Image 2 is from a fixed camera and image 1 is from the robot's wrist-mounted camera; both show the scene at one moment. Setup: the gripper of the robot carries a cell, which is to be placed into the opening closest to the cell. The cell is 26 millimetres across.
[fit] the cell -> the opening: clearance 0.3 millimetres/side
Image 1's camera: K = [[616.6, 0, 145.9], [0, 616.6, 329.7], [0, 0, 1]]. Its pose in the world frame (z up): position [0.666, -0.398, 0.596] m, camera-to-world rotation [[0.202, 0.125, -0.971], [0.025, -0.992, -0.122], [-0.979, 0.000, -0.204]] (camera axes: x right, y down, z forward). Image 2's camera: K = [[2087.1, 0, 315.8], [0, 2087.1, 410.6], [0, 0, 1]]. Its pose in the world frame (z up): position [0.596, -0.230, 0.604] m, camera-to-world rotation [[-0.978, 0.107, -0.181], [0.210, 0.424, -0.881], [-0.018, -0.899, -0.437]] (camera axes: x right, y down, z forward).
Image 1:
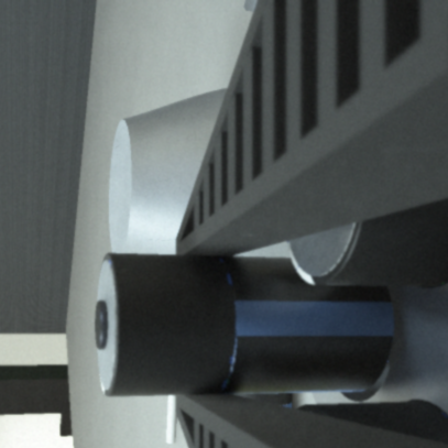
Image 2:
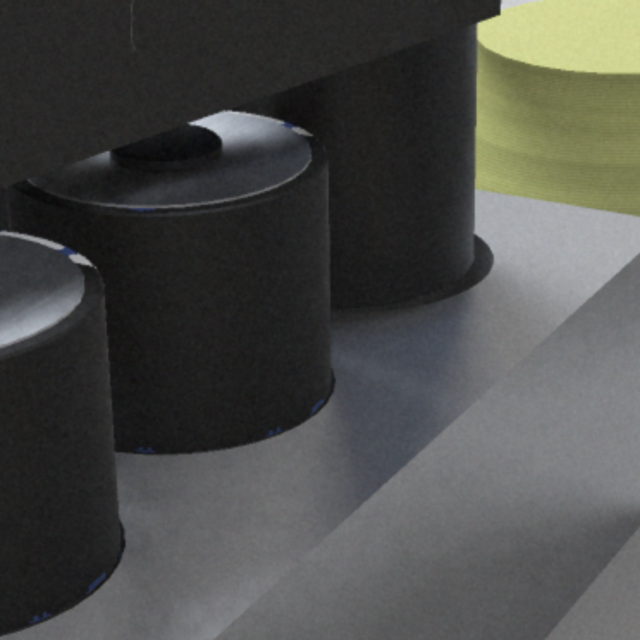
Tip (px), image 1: x=356, y=325
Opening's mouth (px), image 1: x=354, y=335
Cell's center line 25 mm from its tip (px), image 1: x=236, y=325
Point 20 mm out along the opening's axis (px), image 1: x=261, y=335
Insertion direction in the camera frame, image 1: [0.98, 0.00, 0.20]
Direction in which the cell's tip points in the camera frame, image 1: [0.98, 0.00, 0.20]
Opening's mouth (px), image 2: x=355, y=257
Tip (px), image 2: x=337, y=257
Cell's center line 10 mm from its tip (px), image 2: x=336, y=157
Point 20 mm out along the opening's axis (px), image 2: x=353, y=56
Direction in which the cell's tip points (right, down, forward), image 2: [0.02, 0.90, 0.44]
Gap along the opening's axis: 1 mm
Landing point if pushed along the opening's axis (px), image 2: x=337, y=268
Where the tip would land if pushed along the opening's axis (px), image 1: x=361, y=325

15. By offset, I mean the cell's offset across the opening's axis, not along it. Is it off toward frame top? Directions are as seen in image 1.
Yes

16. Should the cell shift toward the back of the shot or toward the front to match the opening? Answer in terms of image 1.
Toward the back
